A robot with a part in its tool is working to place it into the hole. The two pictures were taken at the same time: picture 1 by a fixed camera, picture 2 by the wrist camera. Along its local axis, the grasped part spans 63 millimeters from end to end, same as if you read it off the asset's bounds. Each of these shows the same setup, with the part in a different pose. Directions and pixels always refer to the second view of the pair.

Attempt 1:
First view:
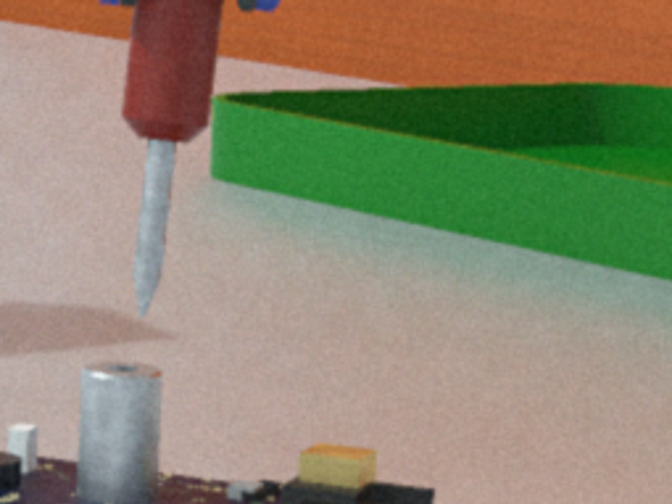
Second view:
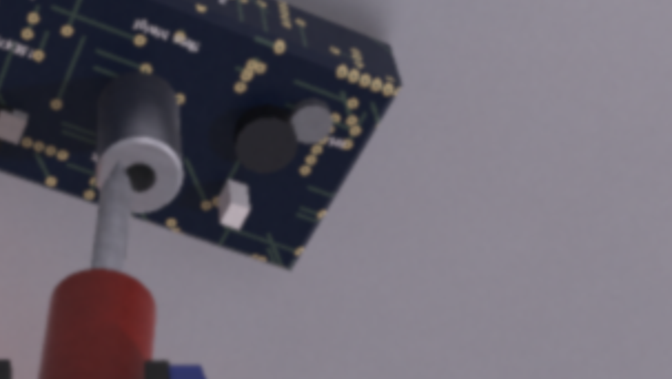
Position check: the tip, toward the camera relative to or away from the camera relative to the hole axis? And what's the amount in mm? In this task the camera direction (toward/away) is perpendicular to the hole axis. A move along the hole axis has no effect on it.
Toward, 6.1 mm
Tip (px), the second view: (120, 162)
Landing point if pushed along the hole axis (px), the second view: (119, 126)
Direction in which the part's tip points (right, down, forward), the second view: [0.07, -0.76, 0.64]

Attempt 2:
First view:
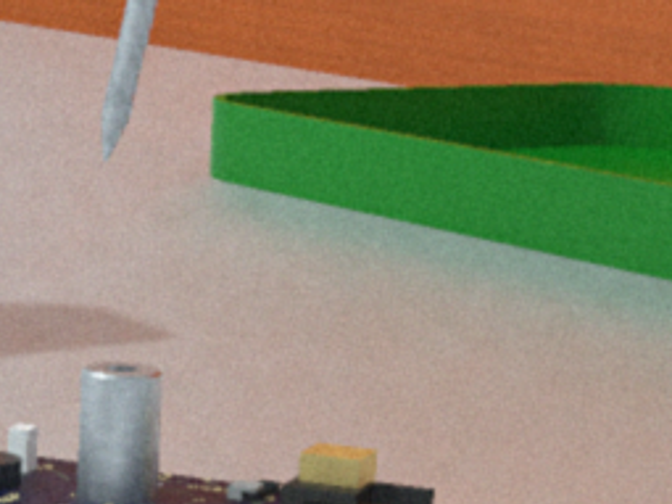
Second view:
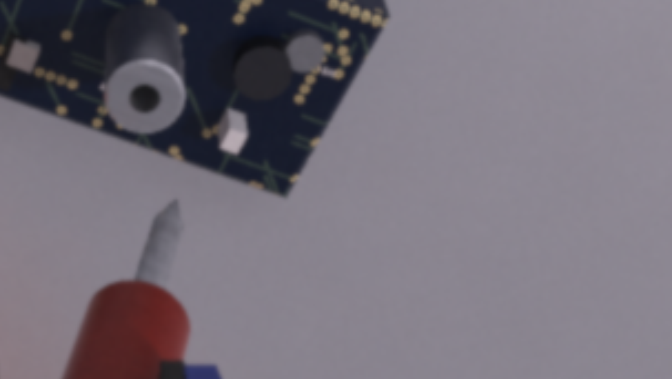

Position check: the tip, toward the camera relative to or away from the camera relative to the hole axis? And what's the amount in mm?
Toward, 1.2 mm
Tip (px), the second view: (175, 201)
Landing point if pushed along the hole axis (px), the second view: (169, 87)
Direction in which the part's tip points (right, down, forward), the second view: [0.19, -0.66, 0.72]
